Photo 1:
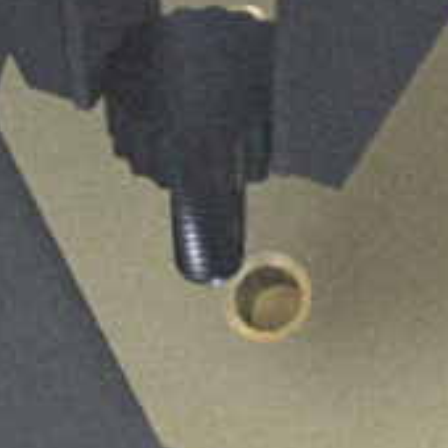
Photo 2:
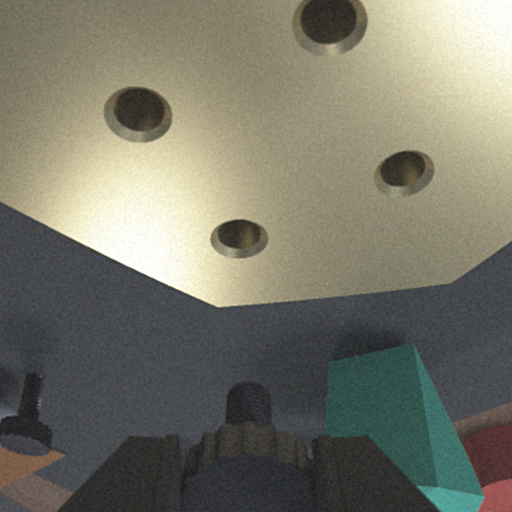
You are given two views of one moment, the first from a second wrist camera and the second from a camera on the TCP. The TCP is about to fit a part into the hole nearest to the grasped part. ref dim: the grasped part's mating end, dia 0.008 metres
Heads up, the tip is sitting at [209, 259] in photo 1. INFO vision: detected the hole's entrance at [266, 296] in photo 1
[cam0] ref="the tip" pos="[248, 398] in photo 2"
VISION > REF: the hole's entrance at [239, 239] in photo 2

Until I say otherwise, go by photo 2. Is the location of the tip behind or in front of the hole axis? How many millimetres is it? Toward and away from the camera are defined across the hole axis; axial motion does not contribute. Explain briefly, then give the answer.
Photo 2: tip at [248, 398], hole at [239, 239]
Photo 1: tip at [209, 259], hole at [266, 296]
Let g be the gap along the axis, d the offset away from photo 2's camera, and s the offset to the right in photo 2
s ≈ 1.1 mm
In photo 2 it looks 28.4 mm out along the axis: 0.74 g + 0.67 d = 28.4
In photo 1 it looks -2.1 mm across the axis (right is positive): -0.87 d + 0.48 s = -2.1
Solving: g = 35.6 mm, d = 3.0 mm
Final answer: behind, 3.0 mm
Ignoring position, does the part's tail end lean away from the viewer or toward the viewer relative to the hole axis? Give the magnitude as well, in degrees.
toward, 29°
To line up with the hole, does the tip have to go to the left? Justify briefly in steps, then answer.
Tip at [248, 398], hole at [239, 239]
Gap along the axis ≈ 35.7 mm
Pushed straight in, it lands at [244, 249]
Its miss has a component of 5.0 px to the right
Scale that way ≈ 4.71 px/mm
Offset = 5.0 / 4.71 = 1.1 mm
Final answer: yes
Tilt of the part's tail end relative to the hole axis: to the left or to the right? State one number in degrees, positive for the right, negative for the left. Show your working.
Tip at [248, 398]
20 mm back along its center line: [248, 470]
If it were straight, that would be at [251, 504]
The difference has a component of 2.4 px to the left
At about 6.5 px/mm, that's 2.4 / 6.5 = 0.4 mm
Its tail end leans asin(0.4 / 20) = 1° that way, so its tip points to the right
Final answer: -1
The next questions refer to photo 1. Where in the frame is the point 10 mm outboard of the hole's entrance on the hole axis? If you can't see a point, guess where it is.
[253, 280]
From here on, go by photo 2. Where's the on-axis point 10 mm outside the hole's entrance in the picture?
[239, 276]
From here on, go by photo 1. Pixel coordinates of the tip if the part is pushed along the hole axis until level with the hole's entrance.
[265, 319]
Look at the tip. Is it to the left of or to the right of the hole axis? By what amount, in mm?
left, 0.1 mm
